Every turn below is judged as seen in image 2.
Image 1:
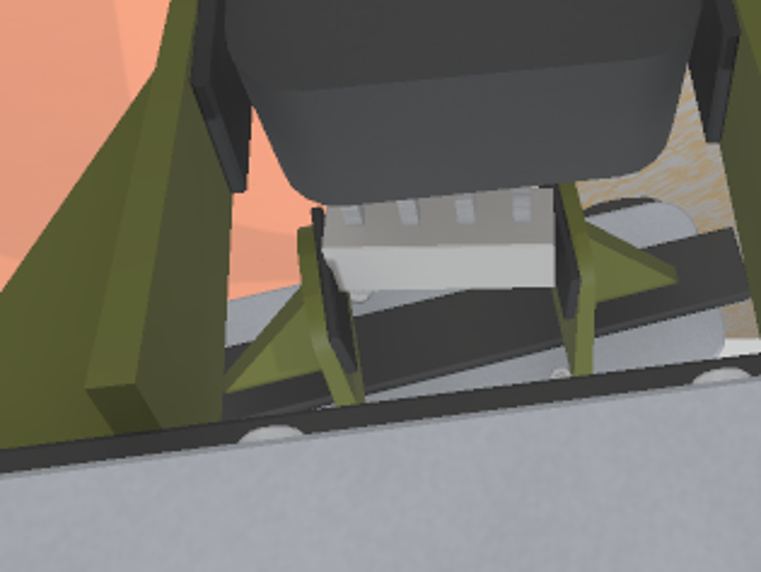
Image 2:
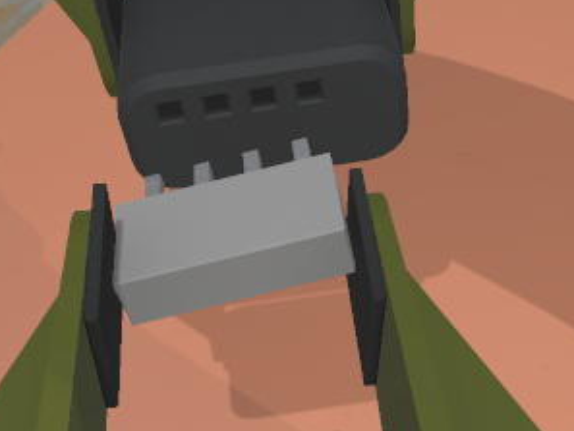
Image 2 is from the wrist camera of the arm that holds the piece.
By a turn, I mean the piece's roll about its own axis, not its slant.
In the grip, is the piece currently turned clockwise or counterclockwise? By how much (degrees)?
Counterclockwise, 13°
